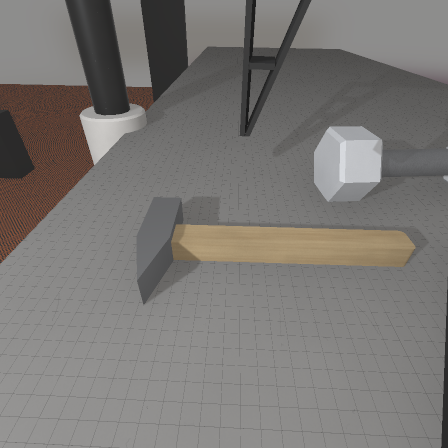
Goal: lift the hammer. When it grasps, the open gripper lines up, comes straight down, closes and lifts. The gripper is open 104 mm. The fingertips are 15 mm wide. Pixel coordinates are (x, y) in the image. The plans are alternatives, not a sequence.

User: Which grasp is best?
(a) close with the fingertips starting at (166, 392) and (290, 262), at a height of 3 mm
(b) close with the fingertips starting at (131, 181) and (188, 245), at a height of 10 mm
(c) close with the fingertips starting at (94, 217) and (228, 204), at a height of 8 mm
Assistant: (c)

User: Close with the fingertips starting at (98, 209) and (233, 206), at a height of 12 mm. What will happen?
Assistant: It's held firmly, and lifts cleanly.

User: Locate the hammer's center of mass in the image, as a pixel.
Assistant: (174, 236)

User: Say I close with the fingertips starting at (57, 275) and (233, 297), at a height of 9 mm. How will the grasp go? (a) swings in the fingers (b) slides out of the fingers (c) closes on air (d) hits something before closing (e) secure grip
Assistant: e
